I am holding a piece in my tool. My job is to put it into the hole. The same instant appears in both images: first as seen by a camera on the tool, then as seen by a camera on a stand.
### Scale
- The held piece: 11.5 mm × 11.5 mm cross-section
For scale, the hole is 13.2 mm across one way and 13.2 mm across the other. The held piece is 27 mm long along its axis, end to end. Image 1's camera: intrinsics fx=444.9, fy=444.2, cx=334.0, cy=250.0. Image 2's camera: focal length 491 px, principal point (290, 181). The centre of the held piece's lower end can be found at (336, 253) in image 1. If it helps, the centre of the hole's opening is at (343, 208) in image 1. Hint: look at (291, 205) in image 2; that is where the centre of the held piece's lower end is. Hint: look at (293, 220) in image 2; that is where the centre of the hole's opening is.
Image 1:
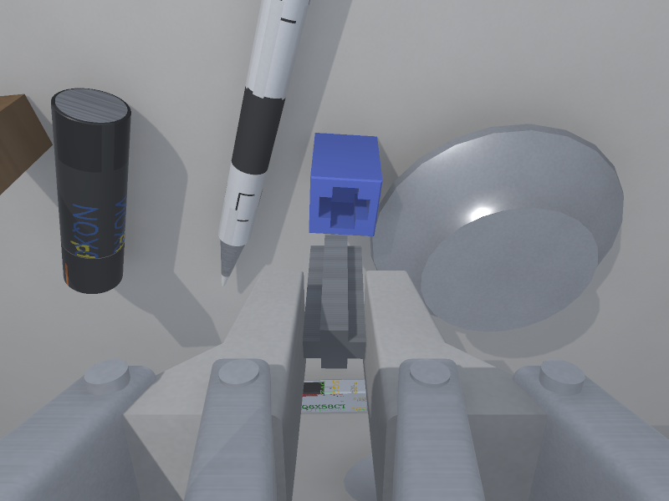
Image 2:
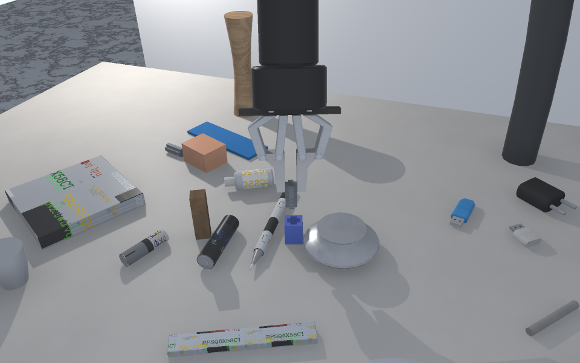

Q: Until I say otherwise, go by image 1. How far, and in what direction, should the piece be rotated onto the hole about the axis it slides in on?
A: 3 degrees clockwise

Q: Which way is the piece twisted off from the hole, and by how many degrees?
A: Counterclockwise, 3°

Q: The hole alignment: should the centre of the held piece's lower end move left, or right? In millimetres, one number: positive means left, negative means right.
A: -2

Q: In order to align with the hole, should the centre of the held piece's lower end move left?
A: No
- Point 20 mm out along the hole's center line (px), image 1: (344, 259)
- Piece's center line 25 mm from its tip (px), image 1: (334, 340)
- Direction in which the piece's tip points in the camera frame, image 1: [0.02, -0.65, 0.76]
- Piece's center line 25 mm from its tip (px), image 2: (290, 185)
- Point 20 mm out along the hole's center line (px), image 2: (293, 204)
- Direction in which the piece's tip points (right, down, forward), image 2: [0.02, 0.83, 0.56]
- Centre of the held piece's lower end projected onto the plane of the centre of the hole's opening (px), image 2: (291, 220)
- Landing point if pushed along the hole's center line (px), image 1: (336, 208)
